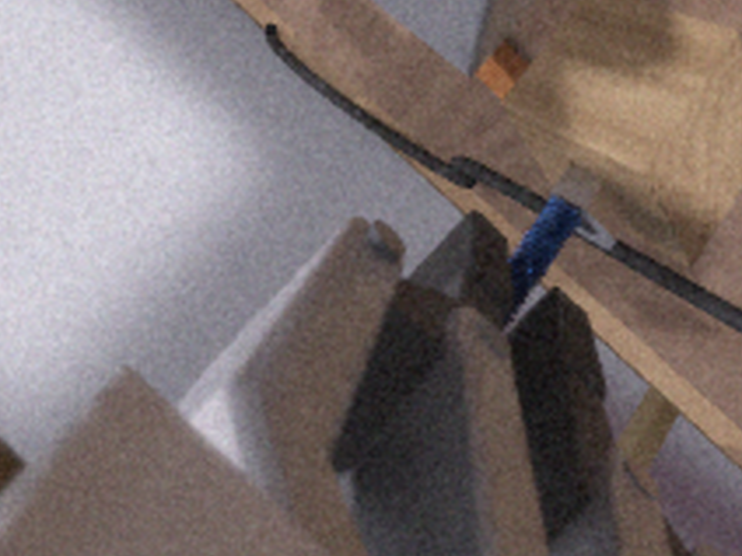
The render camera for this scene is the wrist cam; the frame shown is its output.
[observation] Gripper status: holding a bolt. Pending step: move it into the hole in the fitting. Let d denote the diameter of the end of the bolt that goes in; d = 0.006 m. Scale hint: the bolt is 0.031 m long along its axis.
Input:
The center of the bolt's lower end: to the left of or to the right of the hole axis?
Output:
Left

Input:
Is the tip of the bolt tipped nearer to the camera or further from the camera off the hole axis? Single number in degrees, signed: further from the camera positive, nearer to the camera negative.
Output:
-1.6

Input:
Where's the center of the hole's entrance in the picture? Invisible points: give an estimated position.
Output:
(580, 220)

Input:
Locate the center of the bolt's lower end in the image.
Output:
(566, 209)

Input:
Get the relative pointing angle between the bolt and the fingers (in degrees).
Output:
65.3 deg

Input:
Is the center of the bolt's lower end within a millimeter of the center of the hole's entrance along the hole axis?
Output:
Yes

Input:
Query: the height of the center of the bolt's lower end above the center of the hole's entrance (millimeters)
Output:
0.2 mm

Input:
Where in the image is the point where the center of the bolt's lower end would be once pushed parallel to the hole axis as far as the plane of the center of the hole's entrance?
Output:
(567, 208)
